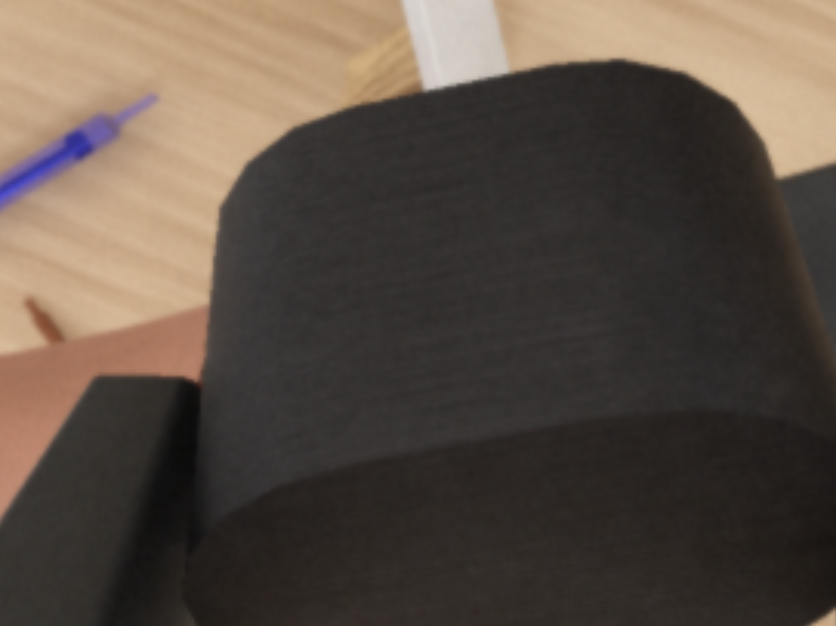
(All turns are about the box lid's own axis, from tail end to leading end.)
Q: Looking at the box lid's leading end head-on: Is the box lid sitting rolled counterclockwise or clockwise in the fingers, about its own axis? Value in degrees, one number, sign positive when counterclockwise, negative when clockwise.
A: -10
